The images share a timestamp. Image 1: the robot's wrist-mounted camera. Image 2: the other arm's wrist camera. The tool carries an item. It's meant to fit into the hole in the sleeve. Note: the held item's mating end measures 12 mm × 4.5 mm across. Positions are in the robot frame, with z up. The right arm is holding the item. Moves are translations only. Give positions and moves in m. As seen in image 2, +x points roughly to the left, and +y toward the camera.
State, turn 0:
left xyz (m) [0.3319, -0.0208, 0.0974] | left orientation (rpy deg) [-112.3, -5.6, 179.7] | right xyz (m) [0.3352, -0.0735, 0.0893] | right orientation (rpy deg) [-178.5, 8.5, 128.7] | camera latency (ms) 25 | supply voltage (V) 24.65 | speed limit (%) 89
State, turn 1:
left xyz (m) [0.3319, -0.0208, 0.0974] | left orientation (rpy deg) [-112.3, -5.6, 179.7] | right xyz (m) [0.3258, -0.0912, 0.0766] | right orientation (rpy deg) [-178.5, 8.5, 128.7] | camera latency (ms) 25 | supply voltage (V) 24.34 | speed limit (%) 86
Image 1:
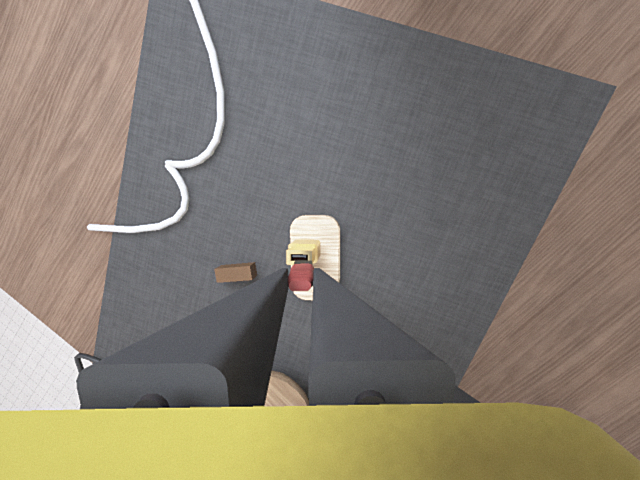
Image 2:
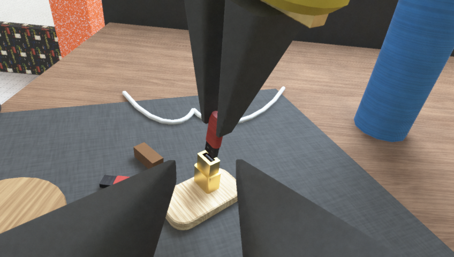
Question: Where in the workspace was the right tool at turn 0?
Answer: [0.3352, -0.0735, 0.0893]
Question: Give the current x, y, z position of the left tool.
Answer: [0.3319, -0.0208, 0.0974]
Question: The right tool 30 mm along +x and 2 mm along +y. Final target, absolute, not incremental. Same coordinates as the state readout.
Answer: [0.3558, -0.0892, 0.0766]
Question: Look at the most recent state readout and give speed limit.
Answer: 86%
